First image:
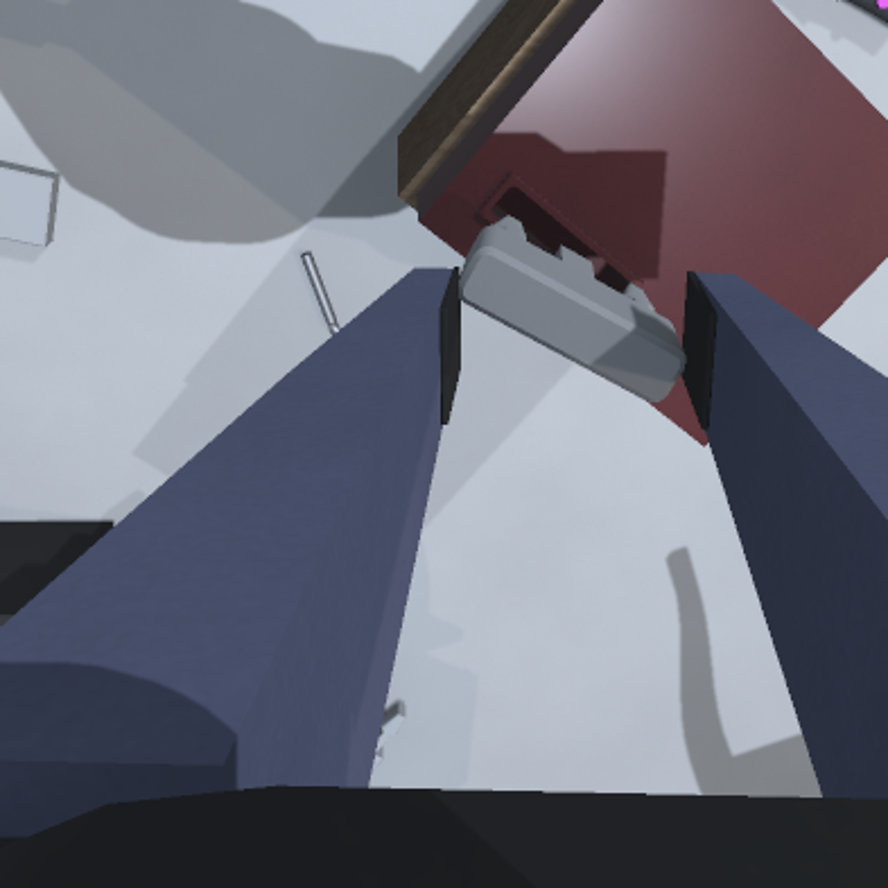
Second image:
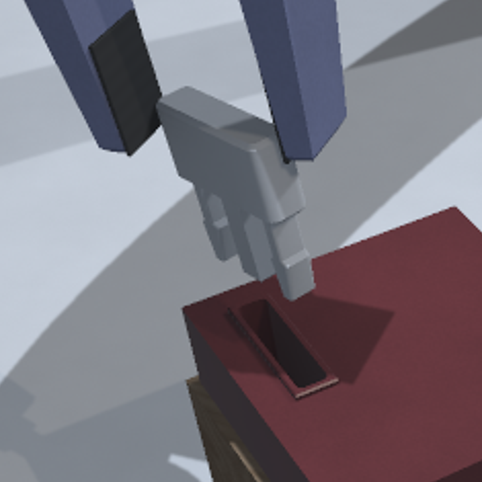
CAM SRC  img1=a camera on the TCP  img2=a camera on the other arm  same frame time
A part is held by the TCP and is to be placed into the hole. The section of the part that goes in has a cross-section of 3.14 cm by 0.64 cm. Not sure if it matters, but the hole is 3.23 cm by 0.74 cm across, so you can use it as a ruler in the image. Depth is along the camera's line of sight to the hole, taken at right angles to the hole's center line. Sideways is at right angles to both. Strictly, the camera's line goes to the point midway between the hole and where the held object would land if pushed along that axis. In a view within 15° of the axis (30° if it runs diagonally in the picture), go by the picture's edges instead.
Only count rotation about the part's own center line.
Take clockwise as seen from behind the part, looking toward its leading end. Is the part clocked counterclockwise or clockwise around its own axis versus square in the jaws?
Clockwise
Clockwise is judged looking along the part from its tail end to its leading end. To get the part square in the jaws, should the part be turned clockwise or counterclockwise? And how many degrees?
Counterclockwise, 29°
